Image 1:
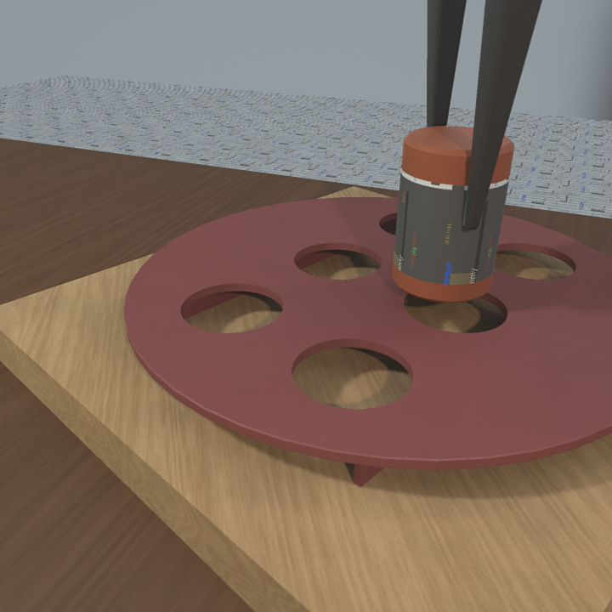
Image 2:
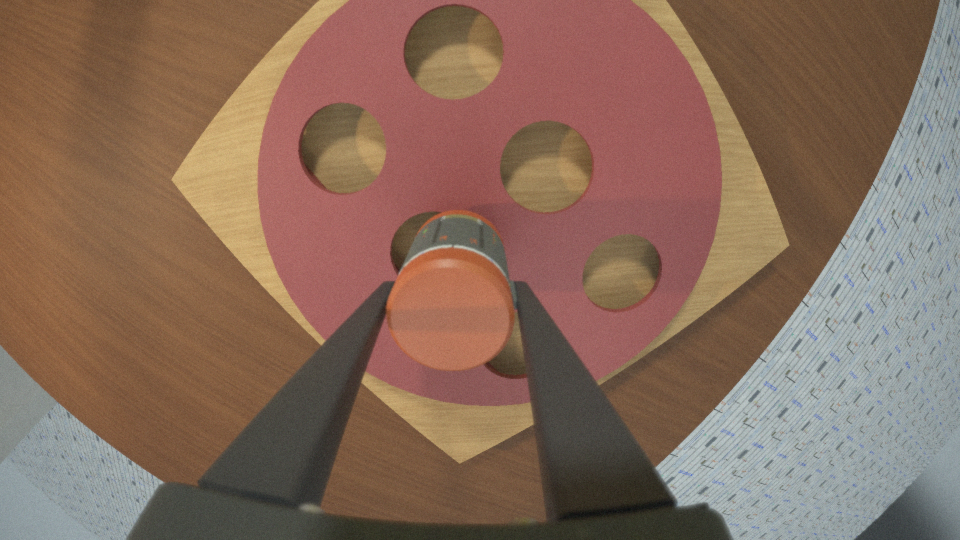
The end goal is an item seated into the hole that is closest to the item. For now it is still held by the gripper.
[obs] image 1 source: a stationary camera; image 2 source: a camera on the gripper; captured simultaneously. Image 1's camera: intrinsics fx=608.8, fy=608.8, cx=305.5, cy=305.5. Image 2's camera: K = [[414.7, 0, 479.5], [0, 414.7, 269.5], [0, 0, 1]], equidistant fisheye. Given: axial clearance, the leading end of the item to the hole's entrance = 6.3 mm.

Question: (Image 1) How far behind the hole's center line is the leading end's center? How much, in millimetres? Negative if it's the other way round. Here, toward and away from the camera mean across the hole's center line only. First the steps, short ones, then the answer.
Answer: Image 1: leading end at (440, 281), hole at (455, 306)
Image 2: leading end at (458, 253), hole at (434, 255)
Let g be the gap along the axis, d the offset away from image 1's camera, and s the offset to the right in image 1
s ≈ -7.7 mm
In image 1 it looks 10.3 mm out along the axis: 0.88 g + 0.47 d + 0.01 s = 10.3
In image 2 it looks 10.9 mm across the axis (right is positive): 1.0 d - 0.08 s = 10.9
Solving: g = 6.3 mm, d = 10.3 mm
Answer: 10.3
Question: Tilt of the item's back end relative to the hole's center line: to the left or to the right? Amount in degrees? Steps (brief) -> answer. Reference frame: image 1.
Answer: Leading end at (440, 281)
50 mm back along its center line: (454, 175)
If it were straight, that would be at (454, 175)
The difference has a component of 0.0 px to the right
At about 2.44 px/mm, that's 0.0 / 2.44 = 0.0 mm
Its back end leans asin(0.0 / 50) = 0° that way
Answer: 0 degrees
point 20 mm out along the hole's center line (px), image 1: (460, 266)
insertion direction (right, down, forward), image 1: [-0.01, 0.87, 0.48]
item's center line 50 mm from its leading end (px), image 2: (452, 300)
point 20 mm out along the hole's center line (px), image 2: (430, 270)
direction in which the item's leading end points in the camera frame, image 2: [0.00, -0.39, 0.92]
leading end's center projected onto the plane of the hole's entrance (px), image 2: (459, 248)
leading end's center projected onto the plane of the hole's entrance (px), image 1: (439, 294)
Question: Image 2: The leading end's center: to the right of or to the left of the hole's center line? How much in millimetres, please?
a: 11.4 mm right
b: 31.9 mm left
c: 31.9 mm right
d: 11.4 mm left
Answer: a
